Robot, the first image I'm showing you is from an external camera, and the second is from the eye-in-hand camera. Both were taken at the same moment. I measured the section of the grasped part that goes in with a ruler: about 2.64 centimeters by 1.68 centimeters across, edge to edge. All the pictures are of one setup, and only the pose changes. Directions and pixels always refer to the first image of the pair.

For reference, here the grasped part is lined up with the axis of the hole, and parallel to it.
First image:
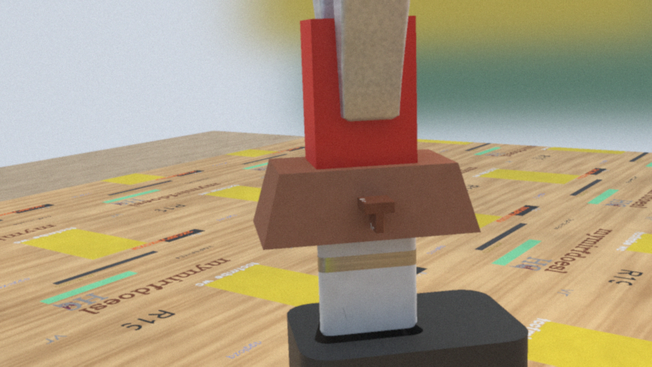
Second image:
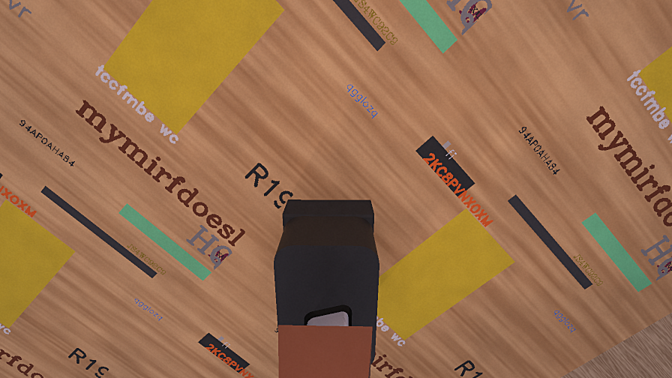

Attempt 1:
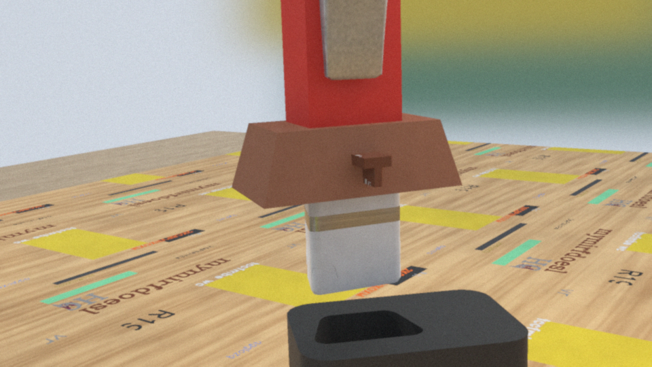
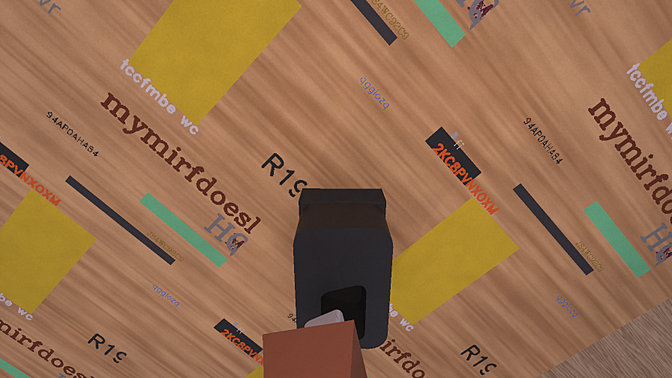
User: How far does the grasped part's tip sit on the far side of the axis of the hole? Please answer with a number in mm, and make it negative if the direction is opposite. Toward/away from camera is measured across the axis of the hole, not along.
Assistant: 5.8
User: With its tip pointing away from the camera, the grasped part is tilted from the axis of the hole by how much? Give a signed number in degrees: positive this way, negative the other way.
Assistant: 0
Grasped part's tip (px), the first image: (347, 280)

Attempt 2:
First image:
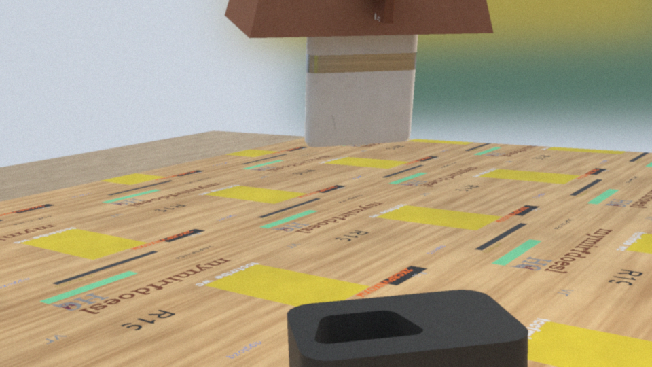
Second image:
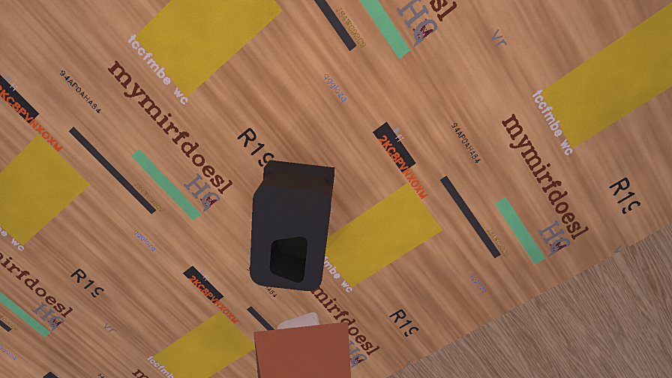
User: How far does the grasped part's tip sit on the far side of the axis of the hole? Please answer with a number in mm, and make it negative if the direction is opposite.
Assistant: -12.7
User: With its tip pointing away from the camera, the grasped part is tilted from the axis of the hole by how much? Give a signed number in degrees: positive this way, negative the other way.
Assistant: 10
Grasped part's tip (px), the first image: (349, 134)

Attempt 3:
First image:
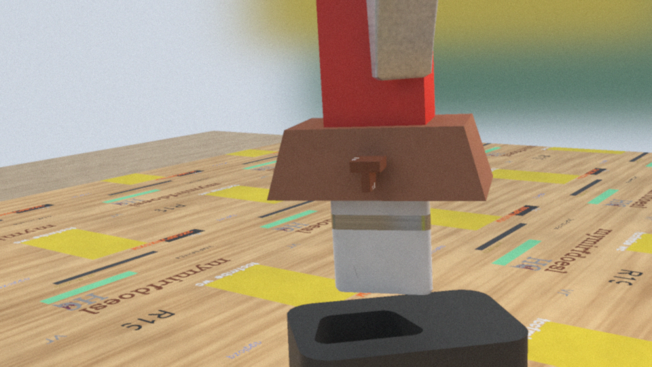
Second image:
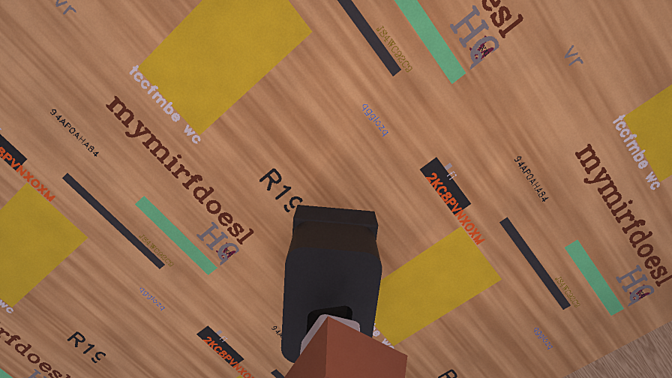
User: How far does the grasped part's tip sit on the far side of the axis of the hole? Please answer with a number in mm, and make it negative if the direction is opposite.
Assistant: 2.1
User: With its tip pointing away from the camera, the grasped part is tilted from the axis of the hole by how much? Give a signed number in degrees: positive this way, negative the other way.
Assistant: 0
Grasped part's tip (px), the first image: (388, 283)
